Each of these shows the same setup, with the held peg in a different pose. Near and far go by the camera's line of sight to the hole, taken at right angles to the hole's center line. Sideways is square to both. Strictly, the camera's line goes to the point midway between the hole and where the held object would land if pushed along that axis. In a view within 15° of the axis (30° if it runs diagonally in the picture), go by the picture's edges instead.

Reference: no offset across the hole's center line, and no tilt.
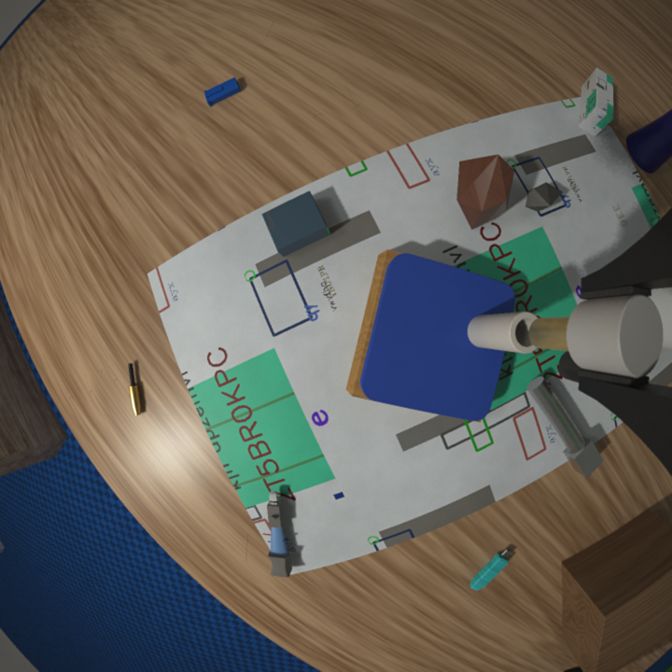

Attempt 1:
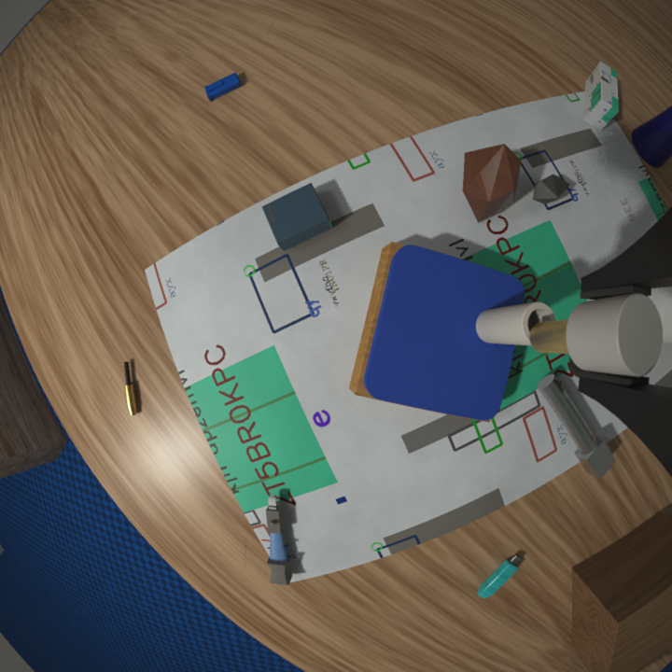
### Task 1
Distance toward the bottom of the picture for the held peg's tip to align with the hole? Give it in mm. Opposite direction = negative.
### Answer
-5.8
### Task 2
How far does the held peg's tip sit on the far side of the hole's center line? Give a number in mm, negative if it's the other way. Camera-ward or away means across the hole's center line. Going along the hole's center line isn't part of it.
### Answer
-0.3
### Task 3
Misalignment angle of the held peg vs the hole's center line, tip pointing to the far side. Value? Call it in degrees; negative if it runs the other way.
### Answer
1
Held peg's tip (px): (541,337)
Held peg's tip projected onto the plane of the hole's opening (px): (539,337)

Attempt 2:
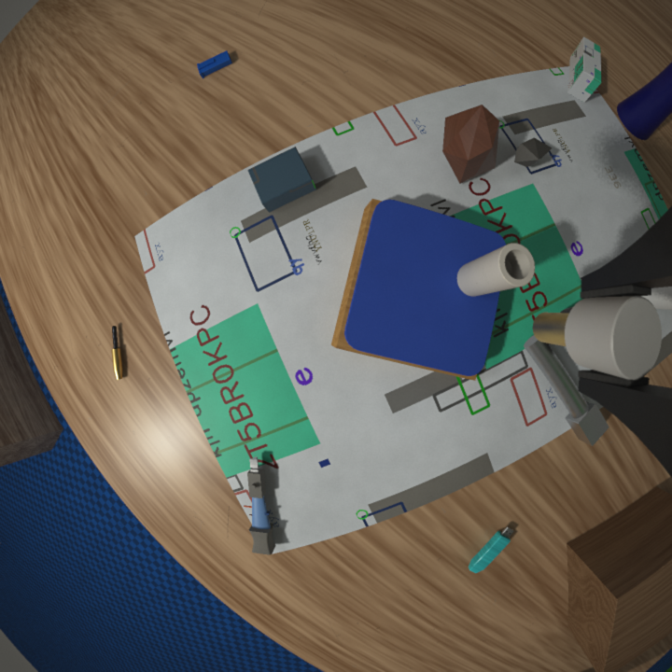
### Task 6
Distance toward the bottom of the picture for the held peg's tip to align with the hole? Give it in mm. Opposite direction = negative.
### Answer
-28.6
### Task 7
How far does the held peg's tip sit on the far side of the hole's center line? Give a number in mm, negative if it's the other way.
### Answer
7.5
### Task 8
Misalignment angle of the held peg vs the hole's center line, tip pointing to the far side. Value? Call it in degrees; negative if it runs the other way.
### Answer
5
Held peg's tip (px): (544,327)
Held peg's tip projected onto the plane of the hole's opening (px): (541,327)

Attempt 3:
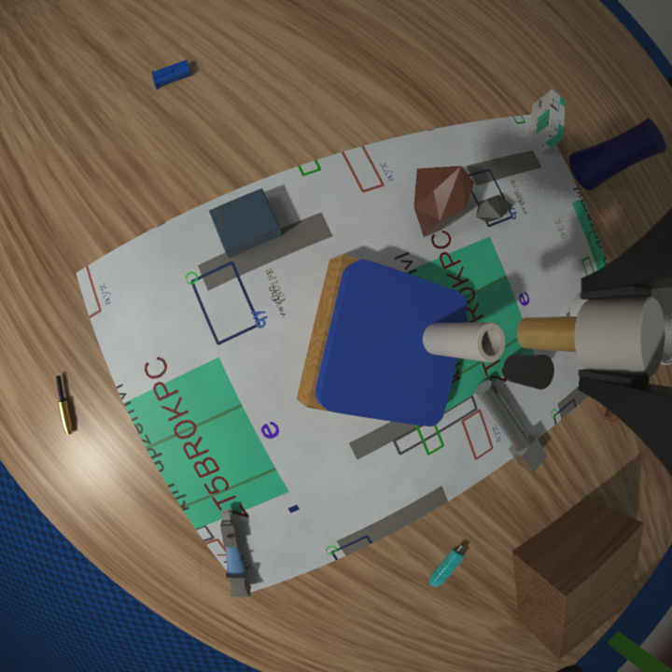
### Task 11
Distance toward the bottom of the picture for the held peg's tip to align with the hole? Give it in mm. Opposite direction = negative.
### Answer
5.1
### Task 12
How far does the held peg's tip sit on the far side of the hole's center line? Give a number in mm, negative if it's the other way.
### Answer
-2.6
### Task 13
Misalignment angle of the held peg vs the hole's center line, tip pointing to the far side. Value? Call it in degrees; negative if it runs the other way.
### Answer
0
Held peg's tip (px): (527,332)
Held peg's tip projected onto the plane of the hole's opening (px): (488,331)

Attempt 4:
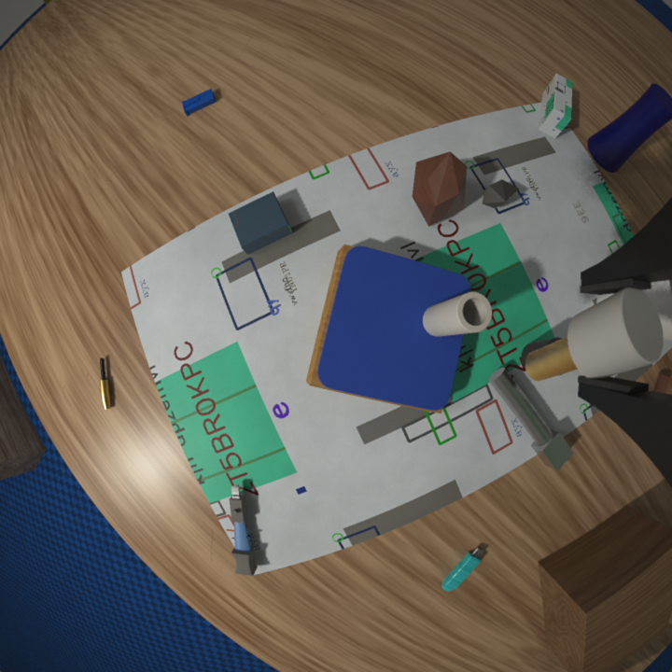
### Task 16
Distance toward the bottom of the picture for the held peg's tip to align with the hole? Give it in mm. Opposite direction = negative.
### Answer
-26.0
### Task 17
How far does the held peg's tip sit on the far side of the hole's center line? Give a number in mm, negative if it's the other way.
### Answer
17.0
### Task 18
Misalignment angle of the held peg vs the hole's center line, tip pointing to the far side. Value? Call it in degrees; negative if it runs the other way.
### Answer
-3
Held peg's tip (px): (536,366)
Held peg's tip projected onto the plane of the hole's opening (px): (508,364)

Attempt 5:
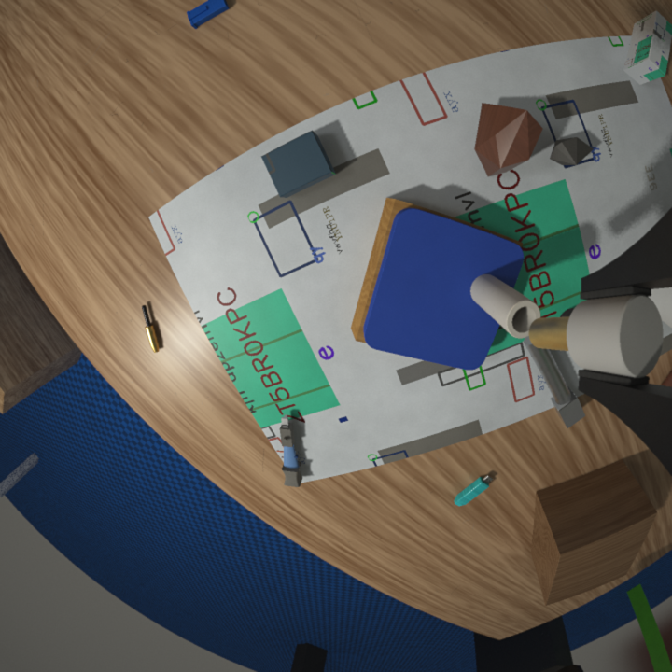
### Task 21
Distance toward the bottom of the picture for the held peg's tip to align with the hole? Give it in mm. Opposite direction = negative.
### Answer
0.1
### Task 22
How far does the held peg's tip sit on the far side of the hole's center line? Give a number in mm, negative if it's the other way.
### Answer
0.0
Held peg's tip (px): (540,333)
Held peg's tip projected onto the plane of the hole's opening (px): (524,319)

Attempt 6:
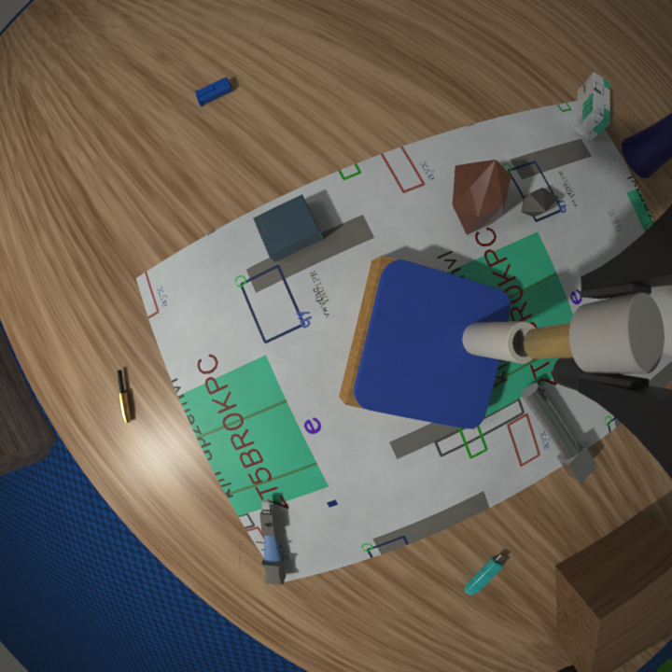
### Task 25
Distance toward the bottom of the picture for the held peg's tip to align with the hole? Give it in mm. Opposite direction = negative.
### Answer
-0.1
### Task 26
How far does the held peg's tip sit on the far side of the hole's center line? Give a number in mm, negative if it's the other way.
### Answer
-1.5
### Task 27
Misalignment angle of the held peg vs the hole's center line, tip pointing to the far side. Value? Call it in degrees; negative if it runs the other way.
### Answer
-4
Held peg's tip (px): (535,343)
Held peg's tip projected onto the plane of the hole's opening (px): (521,342)

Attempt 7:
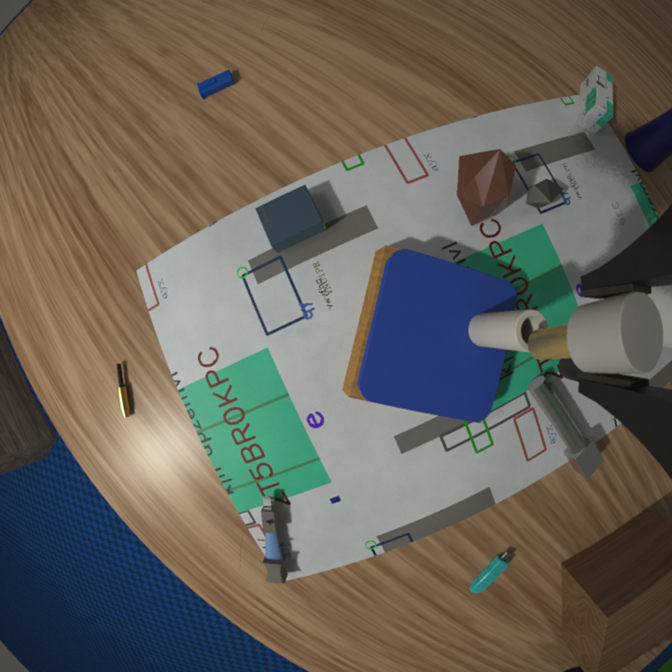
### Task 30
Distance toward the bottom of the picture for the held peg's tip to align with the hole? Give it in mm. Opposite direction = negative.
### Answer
-5.7
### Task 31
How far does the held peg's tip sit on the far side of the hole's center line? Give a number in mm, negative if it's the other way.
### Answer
-0.2
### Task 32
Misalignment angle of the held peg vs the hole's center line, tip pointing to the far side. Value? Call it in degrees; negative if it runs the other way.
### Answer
1
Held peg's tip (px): (539,344)
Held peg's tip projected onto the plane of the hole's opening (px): (531,343)
